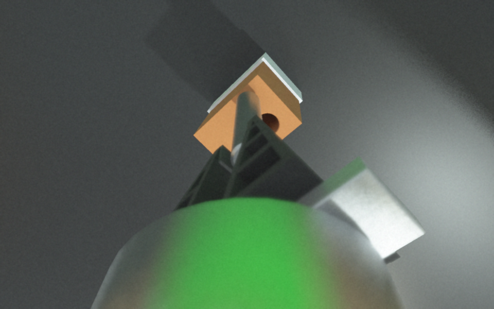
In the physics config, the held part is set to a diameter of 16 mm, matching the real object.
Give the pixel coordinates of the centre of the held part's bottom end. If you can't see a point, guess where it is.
[248, 102]
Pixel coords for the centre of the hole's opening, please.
[267, 124]
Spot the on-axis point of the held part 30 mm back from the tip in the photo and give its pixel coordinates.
[248, 116]
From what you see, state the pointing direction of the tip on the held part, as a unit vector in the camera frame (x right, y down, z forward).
[0.00, -0.42, 0.91]
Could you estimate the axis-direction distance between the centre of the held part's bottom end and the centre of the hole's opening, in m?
0.004 m
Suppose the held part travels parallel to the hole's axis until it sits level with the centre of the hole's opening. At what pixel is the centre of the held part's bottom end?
[248, 101]
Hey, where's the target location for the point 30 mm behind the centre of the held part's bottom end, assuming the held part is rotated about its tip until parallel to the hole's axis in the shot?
[242, 115]
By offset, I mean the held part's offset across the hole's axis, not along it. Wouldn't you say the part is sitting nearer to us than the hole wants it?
Yes
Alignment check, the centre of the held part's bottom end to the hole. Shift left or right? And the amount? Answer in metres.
Right, 0.017 m
